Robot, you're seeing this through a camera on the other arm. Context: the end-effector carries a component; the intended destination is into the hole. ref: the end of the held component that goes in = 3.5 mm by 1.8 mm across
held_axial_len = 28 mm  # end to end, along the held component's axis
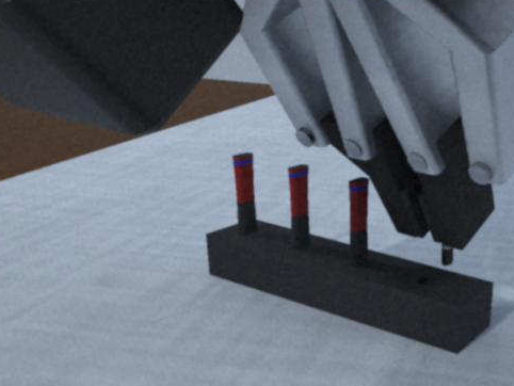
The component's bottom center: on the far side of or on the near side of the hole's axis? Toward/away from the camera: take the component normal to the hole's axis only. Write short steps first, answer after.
Bottom at (447, 264), hole at (422, 280)
Gap along the axis ≈ 0.2 mm
Pushed straight in, it lands at (447, 265)
Its miss has a component of 16.4 px to the far side
Scale that way ≈ 1.59 px/mm
Offset = 16.4 / 1.59 = 10.3 mm
Answer: far side
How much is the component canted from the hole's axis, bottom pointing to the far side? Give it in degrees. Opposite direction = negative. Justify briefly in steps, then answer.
If it were straight, the component would be seen about 68° from end-on
It's seen about 70° from end-on
Its upper end leans 70 - 68 = 2° to the far side, so its bottom points to the near side
Answer: -2
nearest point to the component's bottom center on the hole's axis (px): (422, 279)
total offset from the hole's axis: 11.9 mm
